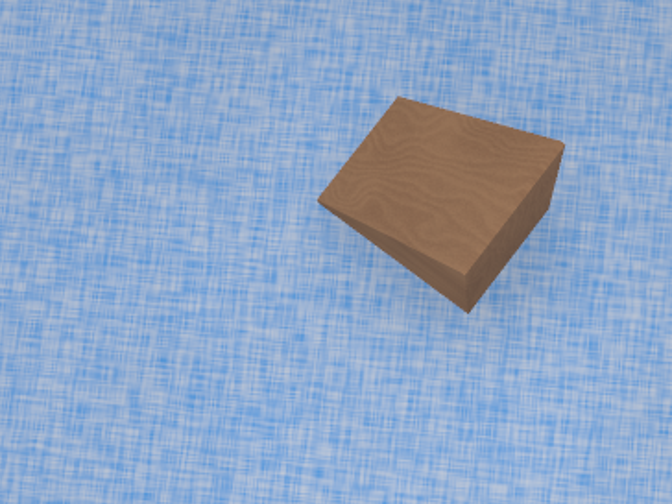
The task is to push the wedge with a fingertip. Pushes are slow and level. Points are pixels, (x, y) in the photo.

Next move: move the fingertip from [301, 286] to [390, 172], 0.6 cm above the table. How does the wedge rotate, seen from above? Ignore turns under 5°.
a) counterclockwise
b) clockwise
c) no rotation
b
